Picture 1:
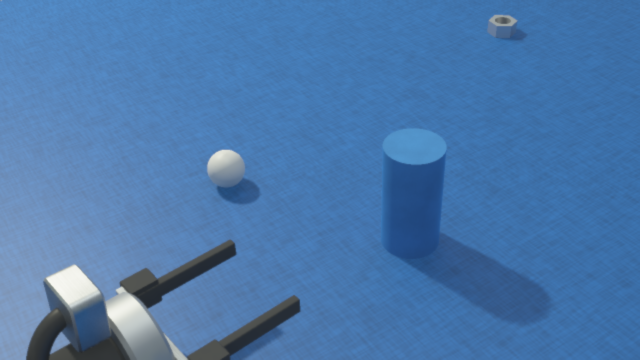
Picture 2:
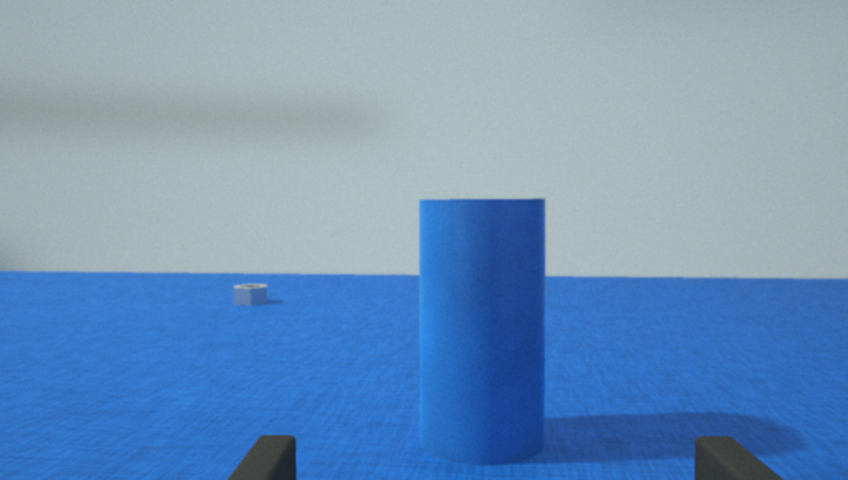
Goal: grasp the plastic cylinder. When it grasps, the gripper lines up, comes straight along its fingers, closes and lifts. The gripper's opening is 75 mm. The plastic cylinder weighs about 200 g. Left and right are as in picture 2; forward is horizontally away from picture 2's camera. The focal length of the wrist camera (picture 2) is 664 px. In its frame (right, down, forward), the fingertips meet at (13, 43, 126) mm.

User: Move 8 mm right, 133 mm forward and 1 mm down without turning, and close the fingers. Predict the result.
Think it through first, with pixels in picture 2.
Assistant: Open fingertips: (383, 333) and (576, 333)
Their height above the table: 50 mm
Way in: clear.
The fingers overlap it by 6 mm from their tips.
They meet a corner or a slope.
That's too steep for friction to hold.
Answer: It slips out as the fingers close.
